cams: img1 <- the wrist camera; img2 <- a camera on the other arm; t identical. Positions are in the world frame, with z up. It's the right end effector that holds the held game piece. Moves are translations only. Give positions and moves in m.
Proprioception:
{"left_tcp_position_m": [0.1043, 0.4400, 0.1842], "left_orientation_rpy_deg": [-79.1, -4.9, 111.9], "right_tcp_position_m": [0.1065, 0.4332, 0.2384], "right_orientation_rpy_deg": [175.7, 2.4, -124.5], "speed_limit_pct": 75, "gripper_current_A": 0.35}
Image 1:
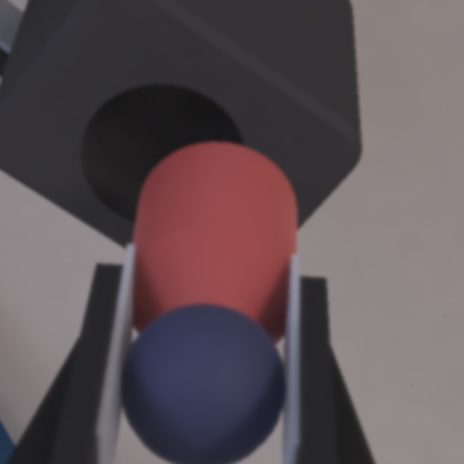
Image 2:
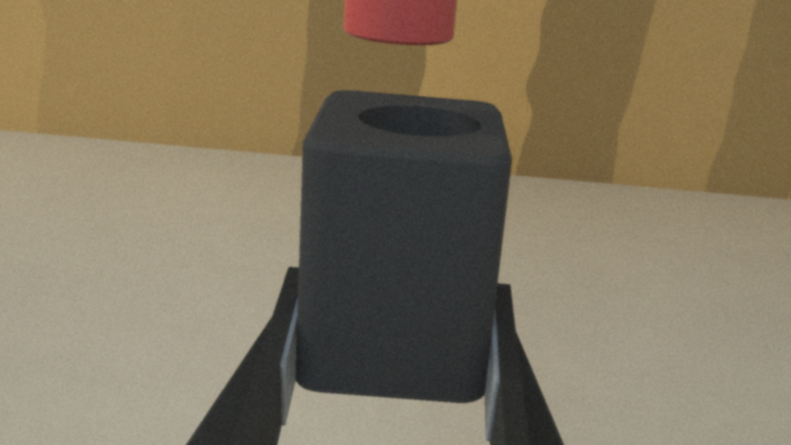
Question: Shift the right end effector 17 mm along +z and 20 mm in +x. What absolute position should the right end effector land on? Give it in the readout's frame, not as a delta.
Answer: [0.1265, 0.4332, 0.2554]
